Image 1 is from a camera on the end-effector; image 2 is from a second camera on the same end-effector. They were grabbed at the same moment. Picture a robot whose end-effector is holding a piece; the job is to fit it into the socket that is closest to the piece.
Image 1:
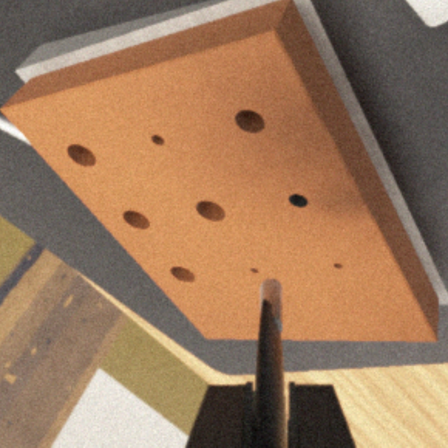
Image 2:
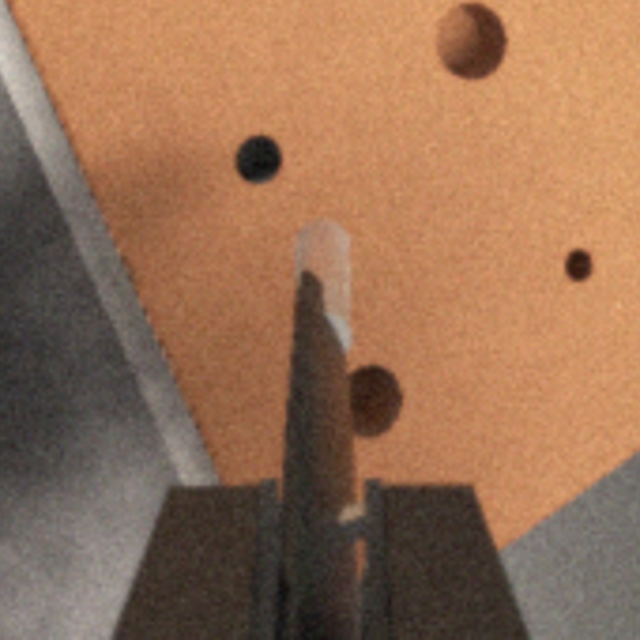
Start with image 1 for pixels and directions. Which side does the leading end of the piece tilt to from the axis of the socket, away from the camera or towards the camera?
Away
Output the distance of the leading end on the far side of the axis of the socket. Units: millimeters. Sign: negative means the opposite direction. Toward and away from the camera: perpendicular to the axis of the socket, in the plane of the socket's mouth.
-3.4
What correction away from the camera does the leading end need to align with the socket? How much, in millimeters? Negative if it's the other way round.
+3.4
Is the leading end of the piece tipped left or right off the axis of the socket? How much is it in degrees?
Left, 9.5°
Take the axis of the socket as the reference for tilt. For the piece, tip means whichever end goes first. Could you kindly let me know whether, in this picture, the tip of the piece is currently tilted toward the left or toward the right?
The tip is tilted toward the left.
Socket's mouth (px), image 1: (298,200)
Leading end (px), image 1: (271,287)
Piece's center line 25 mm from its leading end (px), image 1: (270,406)
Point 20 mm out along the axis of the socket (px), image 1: (274,286)
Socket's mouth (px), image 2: (258,159)
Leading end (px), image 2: (322,241)
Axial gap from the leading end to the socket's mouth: 22.1 mm
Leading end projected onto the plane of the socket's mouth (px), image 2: (259,201)
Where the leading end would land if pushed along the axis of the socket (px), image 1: (298,190)
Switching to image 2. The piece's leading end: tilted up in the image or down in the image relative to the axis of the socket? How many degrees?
Up, 25.4°
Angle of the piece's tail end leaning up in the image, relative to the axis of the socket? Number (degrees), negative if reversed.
-25.4
